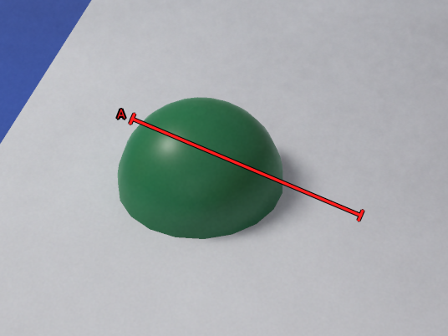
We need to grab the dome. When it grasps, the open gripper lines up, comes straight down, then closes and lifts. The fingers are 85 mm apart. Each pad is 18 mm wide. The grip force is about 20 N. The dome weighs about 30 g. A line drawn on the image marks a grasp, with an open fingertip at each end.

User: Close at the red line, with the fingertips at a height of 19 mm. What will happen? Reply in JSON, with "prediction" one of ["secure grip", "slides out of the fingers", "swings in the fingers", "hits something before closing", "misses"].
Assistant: {"prediction": "slides out of the fingers"}
